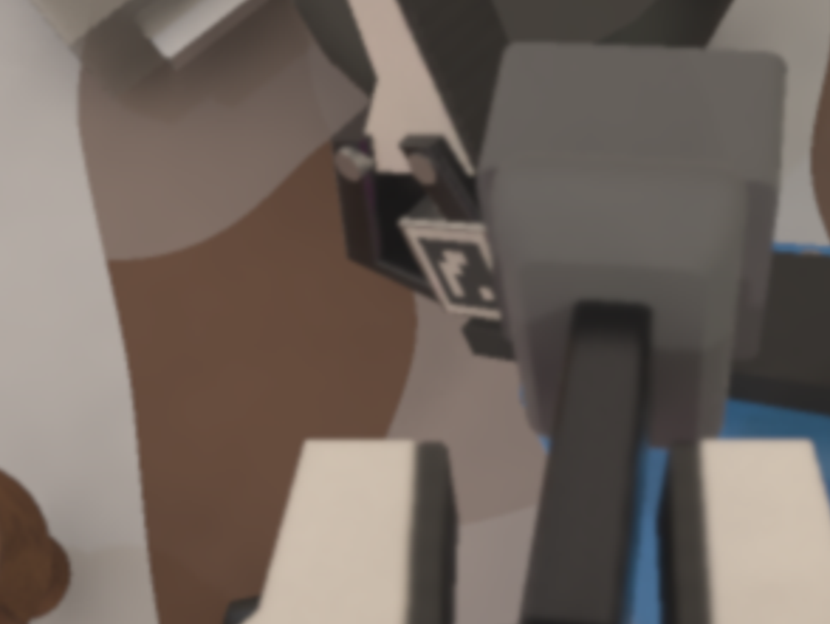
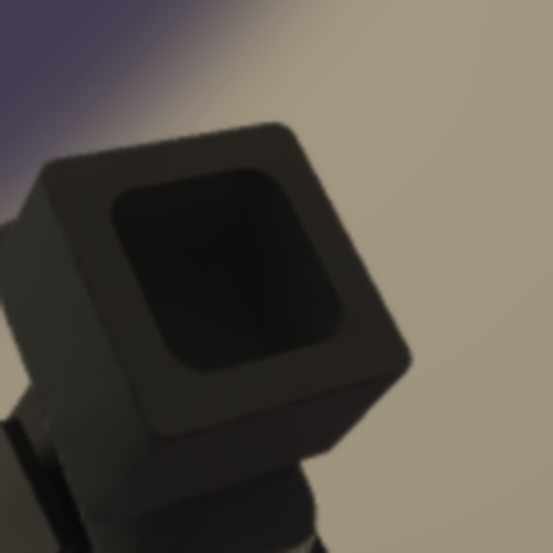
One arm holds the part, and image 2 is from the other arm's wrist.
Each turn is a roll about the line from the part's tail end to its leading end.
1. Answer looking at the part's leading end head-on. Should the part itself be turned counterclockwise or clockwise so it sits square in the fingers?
Counterclockwise
